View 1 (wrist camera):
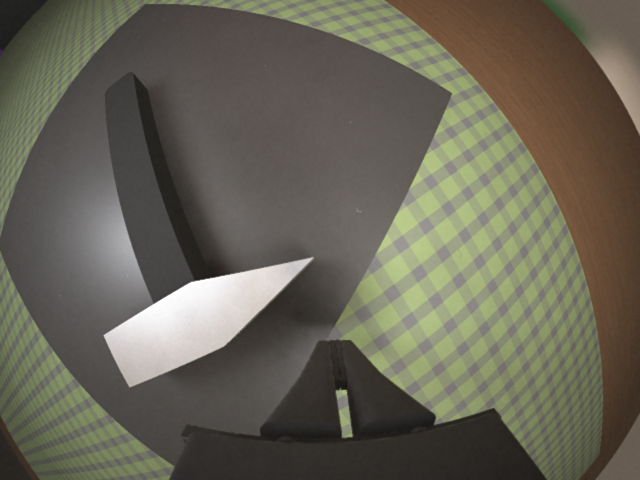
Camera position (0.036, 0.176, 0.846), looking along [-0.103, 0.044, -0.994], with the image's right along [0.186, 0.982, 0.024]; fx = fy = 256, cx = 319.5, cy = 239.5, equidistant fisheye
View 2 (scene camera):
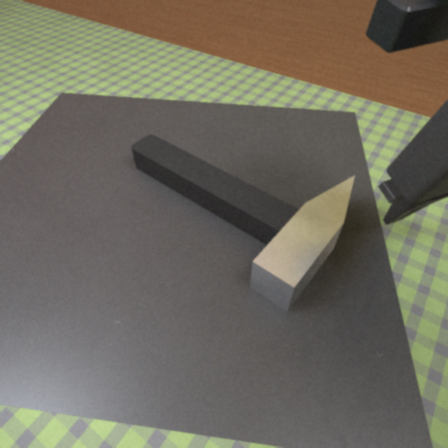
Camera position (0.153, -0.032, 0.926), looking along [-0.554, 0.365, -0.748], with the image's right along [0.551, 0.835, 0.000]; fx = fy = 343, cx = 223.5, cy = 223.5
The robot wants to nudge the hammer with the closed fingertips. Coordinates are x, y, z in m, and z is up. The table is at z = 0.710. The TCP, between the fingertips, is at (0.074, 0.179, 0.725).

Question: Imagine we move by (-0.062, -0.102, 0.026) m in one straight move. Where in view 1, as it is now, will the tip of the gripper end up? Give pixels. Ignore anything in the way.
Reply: (104, 250)

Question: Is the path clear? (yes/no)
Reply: no
